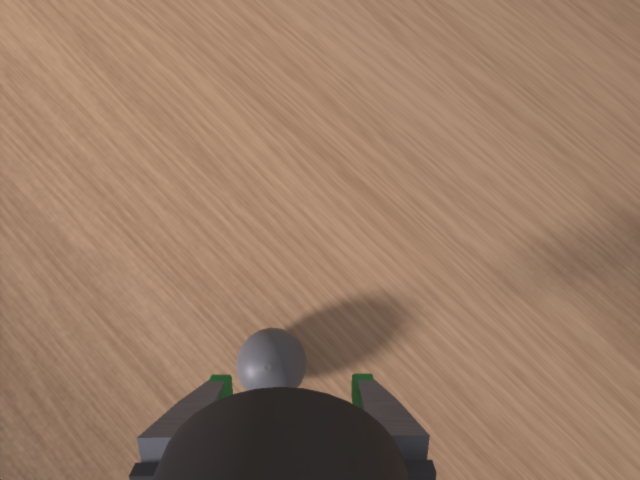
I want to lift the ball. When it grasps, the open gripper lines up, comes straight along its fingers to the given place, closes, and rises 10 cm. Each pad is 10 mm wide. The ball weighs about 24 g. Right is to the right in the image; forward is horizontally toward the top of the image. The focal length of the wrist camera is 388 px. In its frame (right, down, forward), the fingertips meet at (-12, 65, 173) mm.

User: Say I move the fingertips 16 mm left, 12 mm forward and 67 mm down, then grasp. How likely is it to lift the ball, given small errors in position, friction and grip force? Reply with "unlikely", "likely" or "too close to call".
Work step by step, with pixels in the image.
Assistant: Open fingertips: (229, 348) and (314, 348)
Their height above the table: 17 mm
Way in: clear.
The fingers overlap it by 29 mm from their tips.
Width at the pads: 41 mm
Once gripped, the pads press on it head-on.
Weight: about 24 g
Center of mass: (271, 363)
The pads can hold that.
Answer: likely
